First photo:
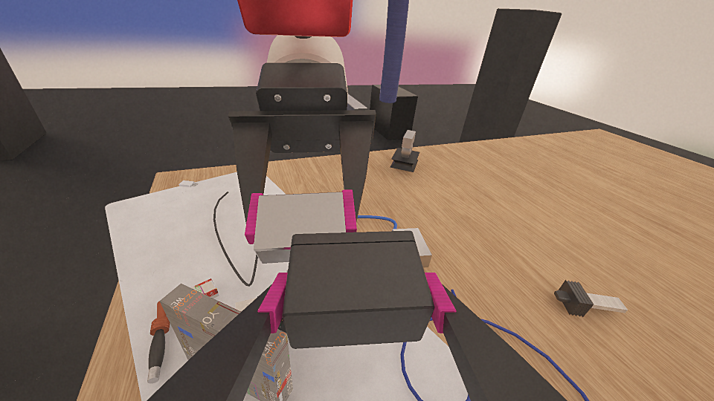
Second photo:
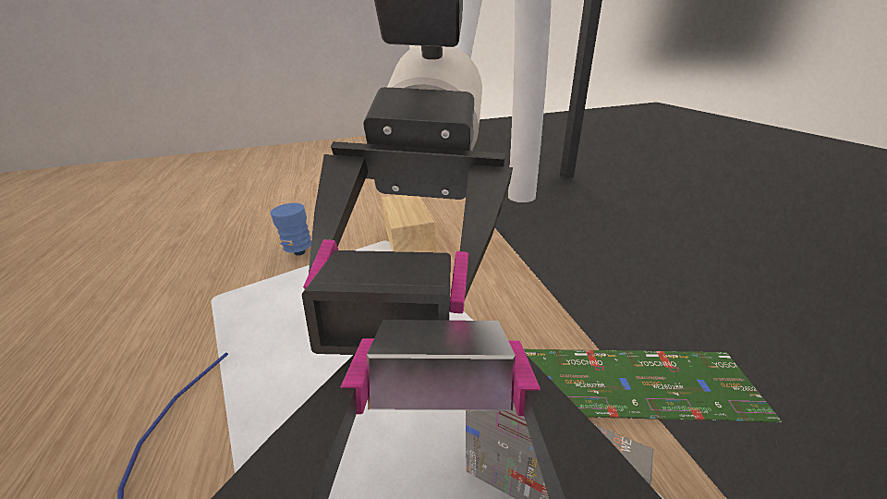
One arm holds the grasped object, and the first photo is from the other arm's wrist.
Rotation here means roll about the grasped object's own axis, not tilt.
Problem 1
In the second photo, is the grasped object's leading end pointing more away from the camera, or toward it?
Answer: Away
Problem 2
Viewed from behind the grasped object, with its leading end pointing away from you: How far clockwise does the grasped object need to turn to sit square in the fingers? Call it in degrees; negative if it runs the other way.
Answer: 0
